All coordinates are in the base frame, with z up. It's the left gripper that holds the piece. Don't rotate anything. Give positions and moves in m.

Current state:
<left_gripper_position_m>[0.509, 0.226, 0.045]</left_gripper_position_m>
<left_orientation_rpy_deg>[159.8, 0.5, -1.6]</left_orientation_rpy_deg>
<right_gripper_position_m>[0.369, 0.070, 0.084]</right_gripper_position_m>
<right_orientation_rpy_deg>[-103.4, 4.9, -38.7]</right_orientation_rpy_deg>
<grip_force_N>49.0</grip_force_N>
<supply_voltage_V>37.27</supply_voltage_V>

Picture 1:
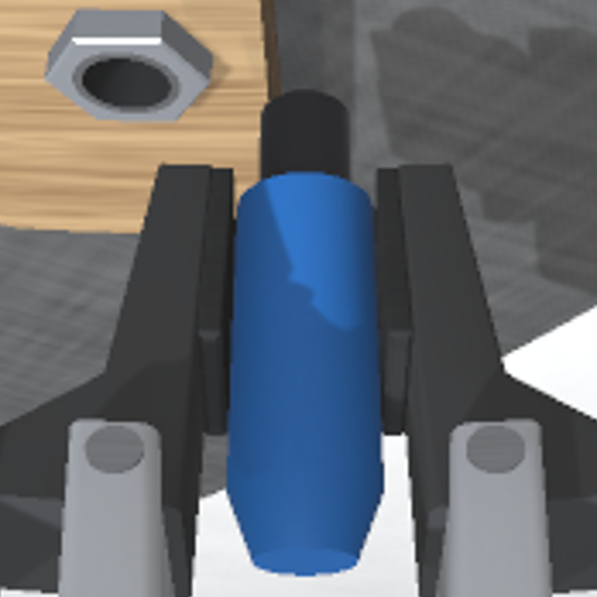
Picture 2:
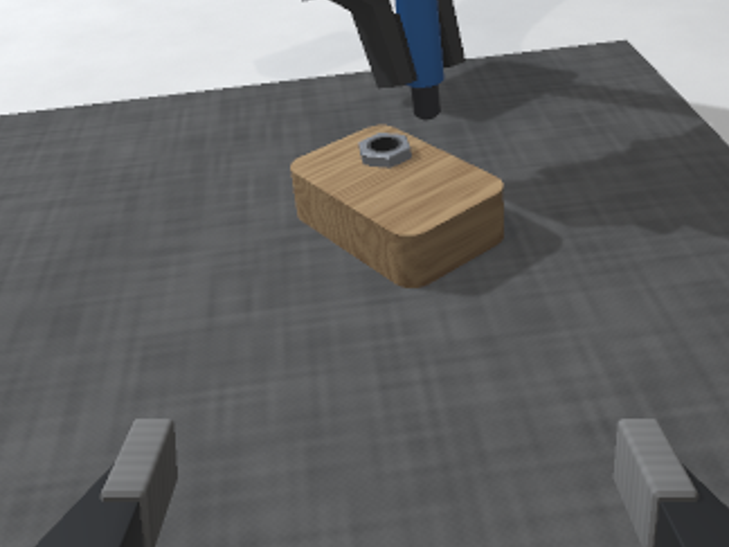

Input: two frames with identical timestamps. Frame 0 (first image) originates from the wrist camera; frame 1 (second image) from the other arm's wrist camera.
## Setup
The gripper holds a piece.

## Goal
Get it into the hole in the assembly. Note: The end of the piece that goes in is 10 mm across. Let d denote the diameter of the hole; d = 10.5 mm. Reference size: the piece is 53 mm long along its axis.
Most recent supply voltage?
37.27 V

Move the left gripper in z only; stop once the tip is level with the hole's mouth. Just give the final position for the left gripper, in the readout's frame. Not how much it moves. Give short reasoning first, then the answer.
Now at [0.509, 0.226, 0.045]
Move by [0.000, 0.000, -0.003]
x: 0.509 + 0.000 = 0.509
y: 0.226 + 0.000 = 0.226
z: 0.045 - 0.003 = 0.042
=> [0.509, 0.226, 0.042]
